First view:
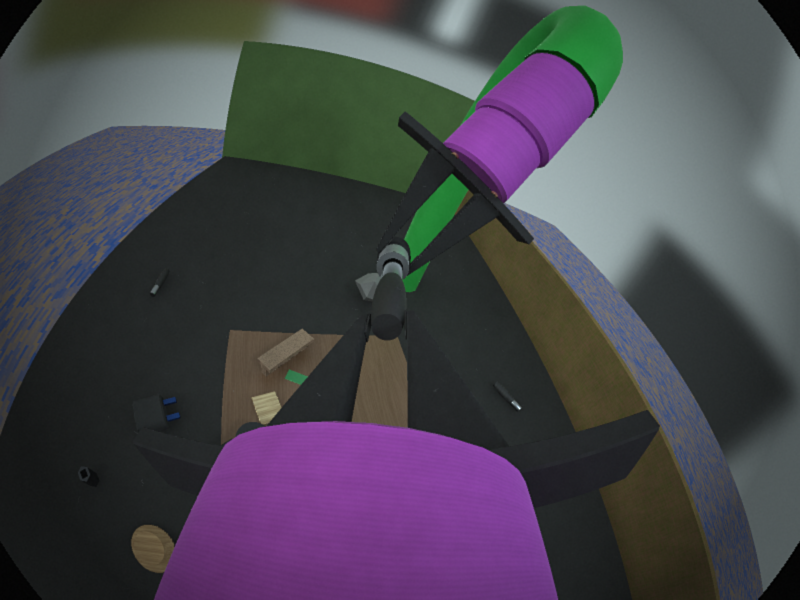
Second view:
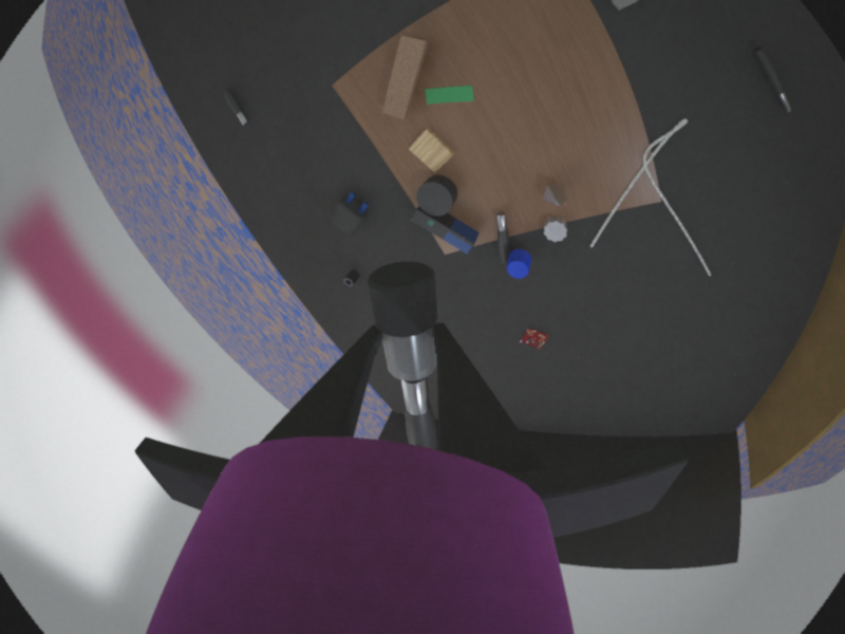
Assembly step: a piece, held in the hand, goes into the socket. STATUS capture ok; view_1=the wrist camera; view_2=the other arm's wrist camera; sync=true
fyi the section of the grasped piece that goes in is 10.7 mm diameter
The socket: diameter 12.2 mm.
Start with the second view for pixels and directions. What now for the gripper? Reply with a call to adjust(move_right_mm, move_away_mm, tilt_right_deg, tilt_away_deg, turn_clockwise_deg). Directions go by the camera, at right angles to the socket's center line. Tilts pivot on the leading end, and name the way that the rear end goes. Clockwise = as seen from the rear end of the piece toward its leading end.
adjust(-0.1, 0.3, 0, 0, 0)
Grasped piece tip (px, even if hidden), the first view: (392, 270)
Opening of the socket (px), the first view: (392, 267)
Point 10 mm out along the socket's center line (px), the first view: (392, 273)
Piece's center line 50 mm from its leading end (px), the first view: (388, 309)
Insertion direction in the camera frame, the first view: [0.01, -0.41, 0.91]
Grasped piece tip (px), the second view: (413, 375)
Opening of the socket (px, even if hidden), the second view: (412, 363)
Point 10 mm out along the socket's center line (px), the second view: (414, 381)
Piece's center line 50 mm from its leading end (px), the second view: (423, 443)
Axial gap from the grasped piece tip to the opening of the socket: 5.9 mm
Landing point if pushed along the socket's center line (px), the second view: (412, 364)
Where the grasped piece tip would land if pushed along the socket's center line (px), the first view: (393, 267)
